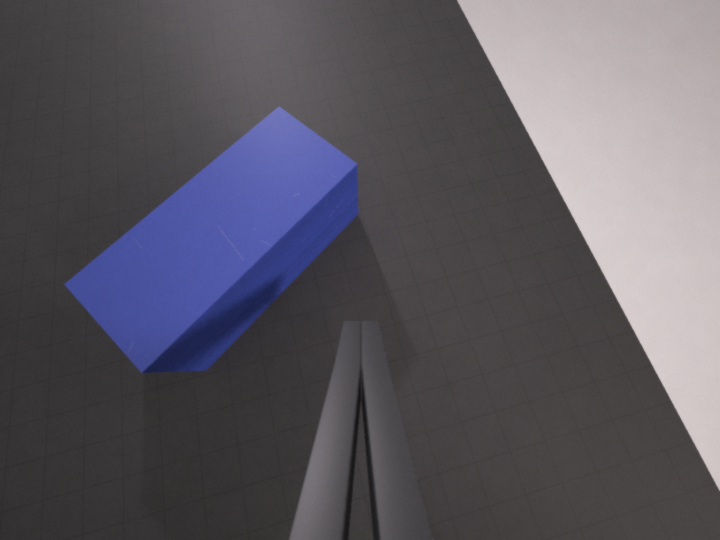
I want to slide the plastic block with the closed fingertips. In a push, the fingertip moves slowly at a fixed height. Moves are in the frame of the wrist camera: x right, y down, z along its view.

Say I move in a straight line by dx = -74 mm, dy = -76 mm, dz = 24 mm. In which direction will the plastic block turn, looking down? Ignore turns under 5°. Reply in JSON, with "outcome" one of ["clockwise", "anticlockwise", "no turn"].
{"outcome": "anticlockwise"}
